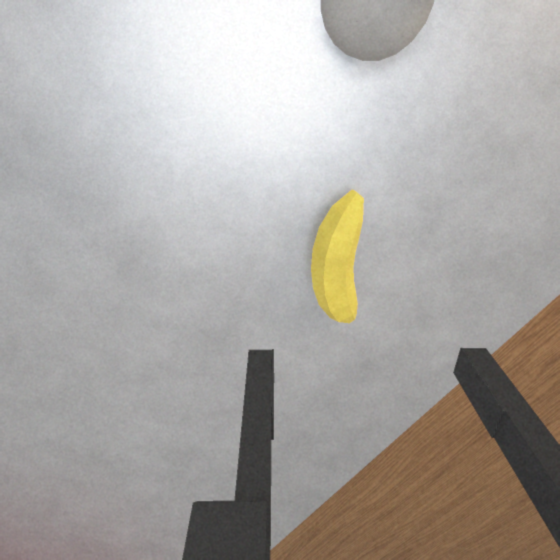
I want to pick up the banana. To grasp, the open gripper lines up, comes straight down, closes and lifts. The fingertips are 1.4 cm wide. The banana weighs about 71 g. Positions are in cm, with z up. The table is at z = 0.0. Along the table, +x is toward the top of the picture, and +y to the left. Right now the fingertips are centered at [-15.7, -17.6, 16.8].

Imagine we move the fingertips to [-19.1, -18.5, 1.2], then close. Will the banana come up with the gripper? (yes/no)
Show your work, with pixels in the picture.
Open fingertips: [285, 266] and [379, 266]
Their height above the table: 1.2 cm
Way in: clear.
The fingers overlap it by 1.8 cm from their tips.
Width at the pads: 3.5 cm
Once gripped, the pads press on it head-on.
Weight: about 71 g
Center of mass: [337, 267], 0.4 cm horizontally from the middle of where it's gripped
The pads can hold that.
Answer: yes
